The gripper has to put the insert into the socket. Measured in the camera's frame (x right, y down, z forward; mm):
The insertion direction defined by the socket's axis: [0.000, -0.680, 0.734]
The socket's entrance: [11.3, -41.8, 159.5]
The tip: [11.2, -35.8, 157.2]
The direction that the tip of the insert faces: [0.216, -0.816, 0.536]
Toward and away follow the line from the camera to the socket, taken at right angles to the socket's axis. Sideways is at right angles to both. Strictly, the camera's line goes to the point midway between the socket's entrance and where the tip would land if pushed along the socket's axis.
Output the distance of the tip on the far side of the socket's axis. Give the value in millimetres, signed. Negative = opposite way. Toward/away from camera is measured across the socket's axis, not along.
2.8
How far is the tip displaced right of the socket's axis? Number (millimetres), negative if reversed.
-0.4
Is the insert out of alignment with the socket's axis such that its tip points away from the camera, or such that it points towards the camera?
Towards
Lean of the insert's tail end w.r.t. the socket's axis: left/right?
Left
